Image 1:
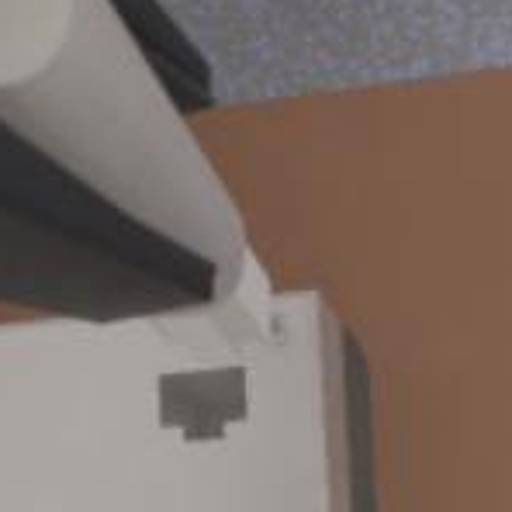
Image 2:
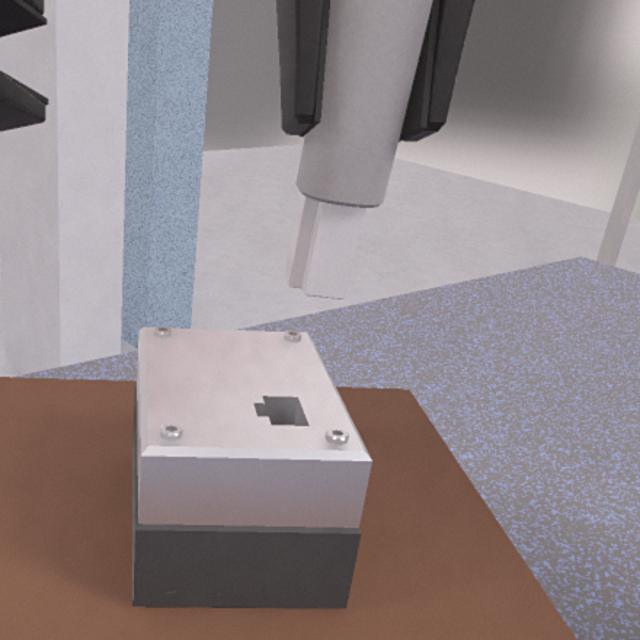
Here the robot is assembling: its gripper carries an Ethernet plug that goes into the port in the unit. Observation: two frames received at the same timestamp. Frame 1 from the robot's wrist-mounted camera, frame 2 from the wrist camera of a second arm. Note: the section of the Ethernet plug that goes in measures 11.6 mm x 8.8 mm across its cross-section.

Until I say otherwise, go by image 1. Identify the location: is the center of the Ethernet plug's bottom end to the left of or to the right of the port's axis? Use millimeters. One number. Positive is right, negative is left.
12
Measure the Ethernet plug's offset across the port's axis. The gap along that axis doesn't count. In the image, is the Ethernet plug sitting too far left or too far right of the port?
Right
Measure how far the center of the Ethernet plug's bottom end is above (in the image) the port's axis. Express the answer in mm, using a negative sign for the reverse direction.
1
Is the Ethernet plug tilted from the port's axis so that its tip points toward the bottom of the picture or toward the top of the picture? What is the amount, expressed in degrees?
Down, 4 degrees
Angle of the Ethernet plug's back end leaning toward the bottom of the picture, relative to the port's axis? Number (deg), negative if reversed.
-4
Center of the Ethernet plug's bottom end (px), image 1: (220, 315)
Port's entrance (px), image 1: (202, 397)
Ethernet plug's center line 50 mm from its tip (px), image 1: (13, 47)
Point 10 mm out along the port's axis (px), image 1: (177, 376)
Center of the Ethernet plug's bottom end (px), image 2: (318, 286)
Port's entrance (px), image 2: (285, 410)
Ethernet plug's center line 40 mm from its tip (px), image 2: (376, 20)
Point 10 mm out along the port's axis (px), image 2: (291, 364)
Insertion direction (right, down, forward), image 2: [-0.06, 0.88, 0.48]
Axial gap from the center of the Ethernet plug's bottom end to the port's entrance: 30 mm
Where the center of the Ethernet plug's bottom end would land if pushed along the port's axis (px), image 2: (296, 440)
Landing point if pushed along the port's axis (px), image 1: (287, 388)
